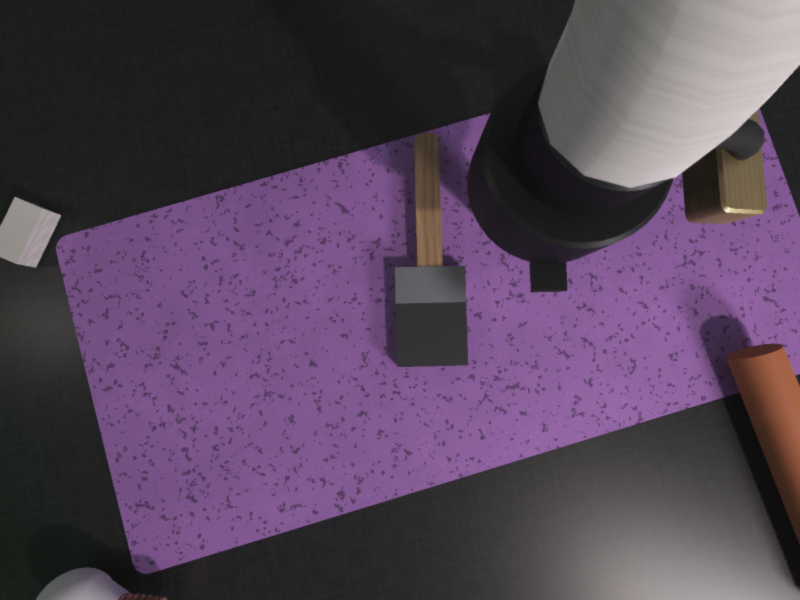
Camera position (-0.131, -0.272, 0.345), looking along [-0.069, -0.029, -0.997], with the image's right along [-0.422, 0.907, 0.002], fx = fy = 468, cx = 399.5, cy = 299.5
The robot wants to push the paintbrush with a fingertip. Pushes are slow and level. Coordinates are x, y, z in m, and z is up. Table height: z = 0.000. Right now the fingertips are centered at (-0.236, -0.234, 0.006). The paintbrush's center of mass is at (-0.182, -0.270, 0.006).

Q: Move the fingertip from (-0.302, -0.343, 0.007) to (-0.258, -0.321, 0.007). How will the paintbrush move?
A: It slides along with almost no turn.
